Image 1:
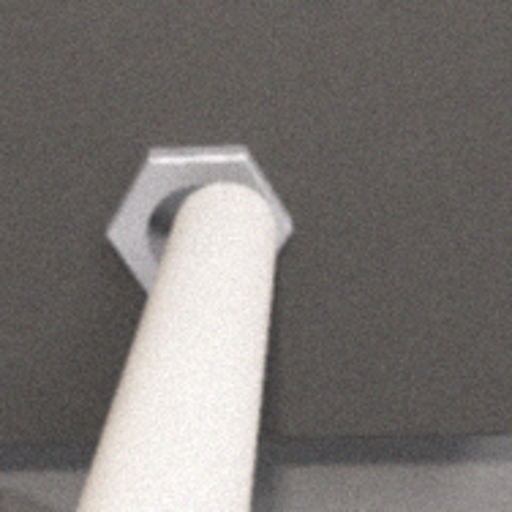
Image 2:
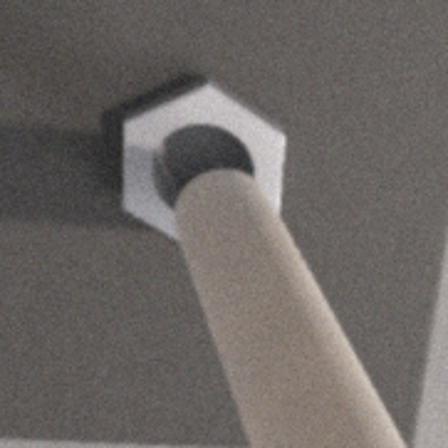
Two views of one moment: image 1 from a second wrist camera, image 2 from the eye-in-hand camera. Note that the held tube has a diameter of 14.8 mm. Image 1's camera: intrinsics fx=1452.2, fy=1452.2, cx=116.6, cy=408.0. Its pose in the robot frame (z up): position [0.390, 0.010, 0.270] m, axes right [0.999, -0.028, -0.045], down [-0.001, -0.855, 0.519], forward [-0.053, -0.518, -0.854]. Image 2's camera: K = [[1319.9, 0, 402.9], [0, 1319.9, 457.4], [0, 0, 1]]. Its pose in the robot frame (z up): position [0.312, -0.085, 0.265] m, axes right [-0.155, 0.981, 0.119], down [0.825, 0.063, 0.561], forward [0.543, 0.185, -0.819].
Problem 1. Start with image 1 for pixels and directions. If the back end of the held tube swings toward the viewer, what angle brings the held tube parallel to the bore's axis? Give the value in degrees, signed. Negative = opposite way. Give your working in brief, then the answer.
If it were straight, the held tube would be seen about 24° from end-on
It's seen about 17° from end-on
Its back end leans 24 - 17 = 7° toward the viewer, so its tip points away from the viewer
=> -7

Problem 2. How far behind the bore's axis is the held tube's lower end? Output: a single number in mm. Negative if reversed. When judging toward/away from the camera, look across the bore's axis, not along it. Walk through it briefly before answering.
Image 1: tip at [225, 233], bore at [199, 234]
Image 2: tip at [223, 217], bore at [203, 173]
Let g be the gap along the axis, d the offset away from image 1's camera, and s the offset to the right in image 1
s ≈ 3.8 mm
In image 1 it looks 0.0 mm out along the axis: 0.41 g + 0.91 d - 0.02 s = 0.0
In image 2 it looks 3.1 mm across the axis (right is positive): -1.0 d - 0.03 s = 3.1
Solving: g = 7.3 mm, d = -3.2 mm
=> -3.2

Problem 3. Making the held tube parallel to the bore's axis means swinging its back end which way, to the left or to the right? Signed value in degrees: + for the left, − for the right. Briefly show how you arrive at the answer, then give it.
Tip at [225, 233]
50 mm back along its center line: [197, 360]
If it were straight, that would be at [233, 416]
The difference has a component of 34.3 px to the left
At about 8.87 px/mm, that's 34.3 / 8.87 = 3.9 mm
Its back end leans asin(3.9 / 50) = 4° that way, so its tip points to the right
=> -4
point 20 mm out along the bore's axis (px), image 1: [199, 295]
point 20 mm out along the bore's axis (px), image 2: [202, 227]
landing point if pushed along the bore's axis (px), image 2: [223, 197]
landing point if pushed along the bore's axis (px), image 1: [224, 213]
